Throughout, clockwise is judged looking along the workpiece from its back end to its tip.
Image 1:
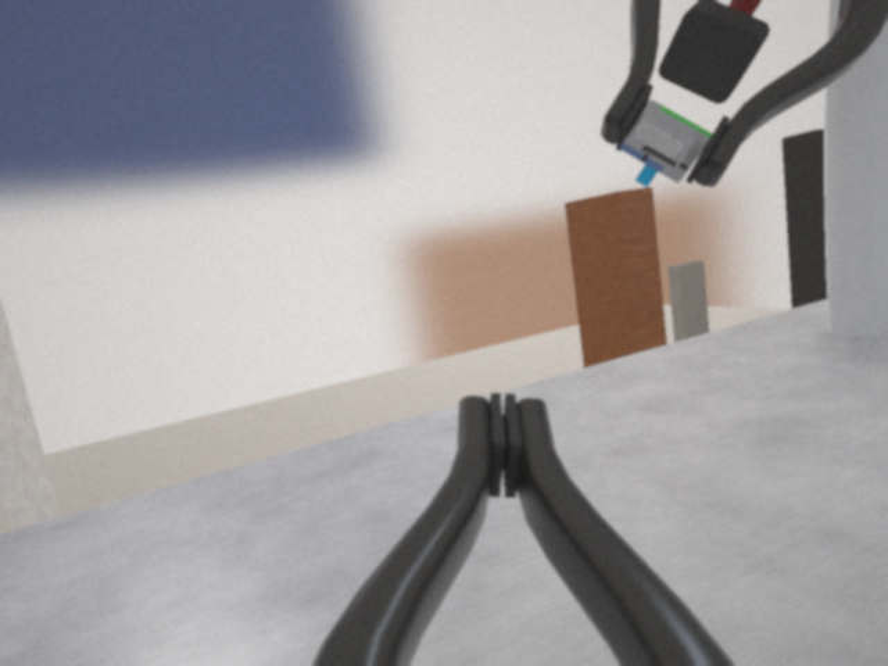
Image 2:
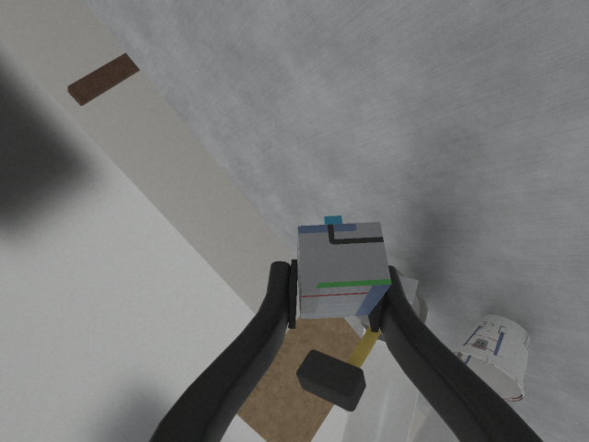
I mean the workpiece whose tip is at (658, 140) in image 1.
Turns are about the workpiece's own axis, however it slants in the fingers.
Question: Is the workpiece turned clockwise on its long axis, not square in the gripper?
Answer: No
